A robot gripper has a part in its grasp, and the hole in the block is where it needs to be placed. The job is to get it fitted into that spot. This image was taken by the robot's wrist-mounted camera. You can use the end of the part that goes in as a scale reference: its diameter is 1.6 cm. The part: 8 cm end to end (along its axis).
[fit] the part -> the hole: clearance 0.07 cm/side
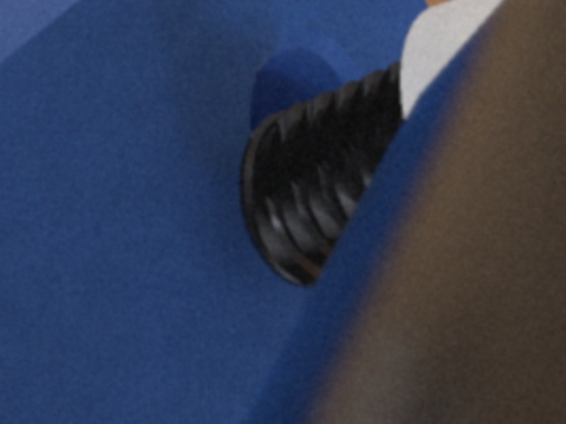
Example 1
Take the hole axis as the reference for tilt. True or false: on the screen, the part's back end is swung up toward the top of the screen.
True
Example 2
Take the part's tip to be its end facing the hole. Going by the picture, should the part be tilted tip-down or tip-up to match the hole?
tip-up
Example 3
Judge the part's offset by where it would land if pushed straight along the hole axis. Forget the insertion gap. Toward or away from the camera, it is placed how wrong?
Too much toward the camera
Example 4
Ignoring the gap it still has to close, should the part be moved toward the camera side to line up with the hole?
No
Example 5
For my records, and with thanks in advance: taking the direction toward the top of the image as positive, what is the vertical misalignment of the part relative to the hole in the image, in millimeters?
-5.5 mm
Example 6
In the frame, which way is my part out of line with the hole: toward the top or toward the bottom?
bottom
